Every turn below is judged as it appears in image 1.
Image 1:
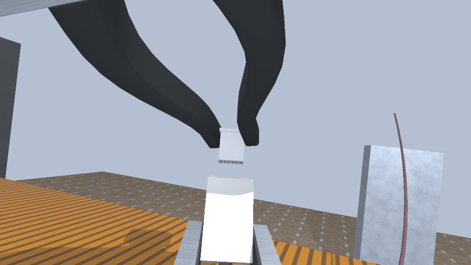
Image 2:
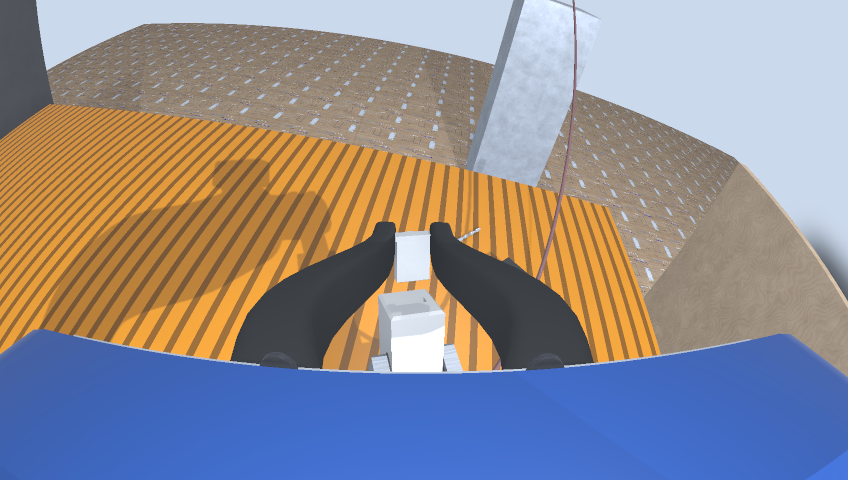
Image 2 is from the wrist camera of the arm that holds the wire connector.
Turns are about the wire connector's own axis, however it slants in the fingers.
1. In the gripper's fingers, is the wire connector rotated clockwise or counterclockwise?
Clockwise
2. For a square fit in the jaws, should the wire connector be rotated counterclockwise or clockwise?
Counterclockwise
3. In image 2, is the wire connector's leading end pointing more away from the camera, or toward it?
Away
